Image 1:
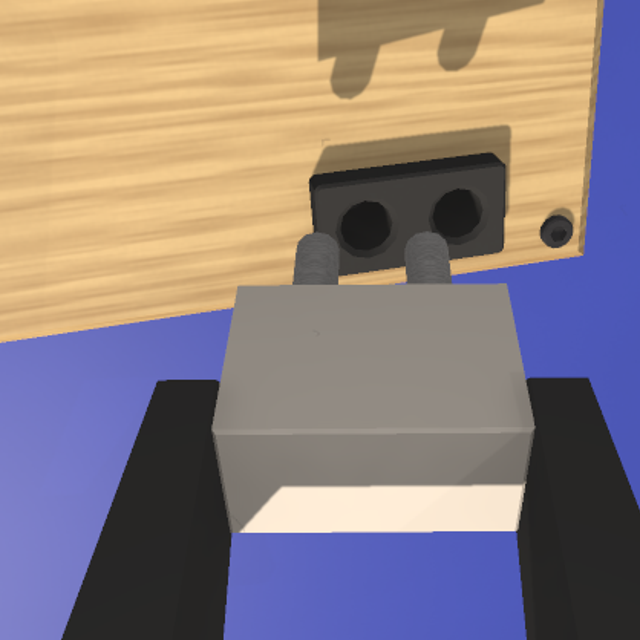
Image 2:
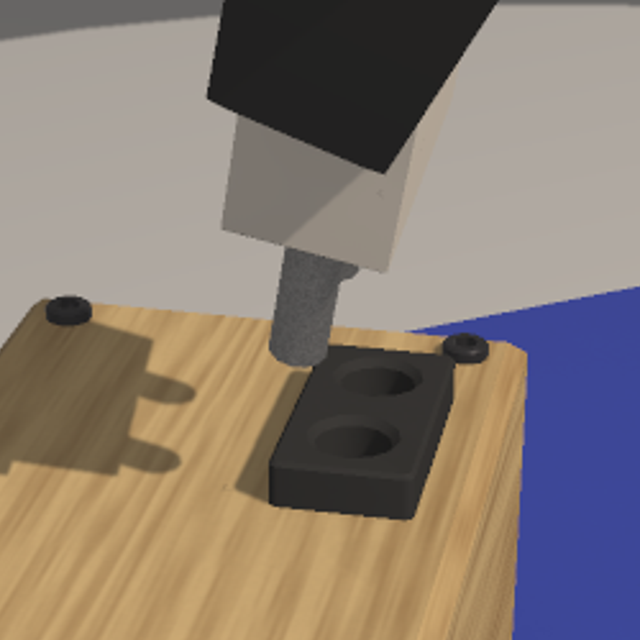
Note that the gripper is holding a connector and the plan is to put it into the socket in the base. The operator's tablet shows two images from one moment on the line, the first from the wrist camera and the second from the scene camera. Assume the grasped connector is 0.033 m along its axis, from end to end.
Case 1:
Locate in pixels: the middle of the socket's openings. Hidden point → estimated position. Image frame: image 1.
[414, 221]
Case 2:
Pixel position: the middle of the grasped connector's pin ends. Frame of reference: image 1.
[372, 249]
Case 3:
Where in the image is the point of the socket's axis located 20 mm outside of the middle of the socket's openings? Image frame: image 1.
[463, 291]
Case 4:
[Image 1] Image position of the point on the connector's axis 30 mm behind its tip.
[373, 453]
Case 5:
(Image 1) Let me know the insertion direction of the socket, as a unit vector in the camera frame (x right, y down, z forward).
[-0.22, -0.49, 0.84]
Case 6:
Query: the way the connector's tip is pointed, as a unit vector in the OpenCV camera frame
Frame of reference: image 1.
[-0.01, -0.66, 0.75]
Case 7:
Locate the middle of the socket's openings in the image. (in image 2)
[366, 405]
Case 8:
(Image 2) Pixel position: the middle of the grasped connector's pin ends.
[315, 305]
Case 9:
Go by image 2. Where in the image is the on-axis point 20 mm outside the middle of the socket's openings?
[371, 193]
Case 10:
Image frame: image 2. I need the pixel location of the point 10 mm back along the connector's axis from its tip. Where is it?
[332, 209]
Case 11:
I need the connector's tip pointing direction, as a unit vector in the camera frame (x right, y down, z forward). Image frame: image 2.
[-0.17, 0.75, 0.64]
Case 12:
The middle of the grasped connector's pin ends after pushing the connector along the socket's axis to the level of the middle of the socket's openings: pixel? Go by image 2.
[313, 444]
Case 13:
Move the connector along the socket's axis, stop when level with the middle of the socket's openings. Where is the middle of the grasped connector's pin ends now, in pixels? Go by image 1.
[348, 207]
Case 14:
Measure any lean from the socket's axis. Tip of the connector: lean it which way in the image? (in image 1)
Left
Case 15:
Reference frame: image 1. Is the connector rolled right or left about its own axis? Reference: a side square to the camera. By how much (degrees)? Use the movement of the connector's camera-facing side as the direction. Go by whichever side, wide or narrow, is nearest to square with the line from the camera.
0 deg
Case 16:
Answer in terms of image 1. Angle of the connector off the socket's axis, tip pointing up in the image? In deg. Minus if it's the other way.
11
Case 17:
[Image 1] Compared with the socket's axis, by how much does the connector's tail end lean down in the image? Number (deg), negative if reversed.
11
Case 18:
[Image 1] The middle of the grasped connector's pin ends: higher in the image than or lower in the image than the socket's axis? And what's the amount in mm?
Higher, 2.7 mm
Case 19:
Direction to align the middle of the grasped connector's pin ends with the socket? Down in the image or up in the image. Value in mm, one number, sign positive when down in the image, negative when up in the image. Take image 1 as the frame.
2.7
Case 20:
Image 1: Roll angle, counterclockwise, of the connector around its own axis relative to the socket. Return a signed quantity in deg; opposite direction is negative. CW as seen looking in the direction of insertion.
-1
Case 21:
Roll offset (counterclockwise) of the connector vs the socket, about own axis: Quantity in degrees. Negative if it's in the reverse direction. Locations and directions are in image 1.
-1
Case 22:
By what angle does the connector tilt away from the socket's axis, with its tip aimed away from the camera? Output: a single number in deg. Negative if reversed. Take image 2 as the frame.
15
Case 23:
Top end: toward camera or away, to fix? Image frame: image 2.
away
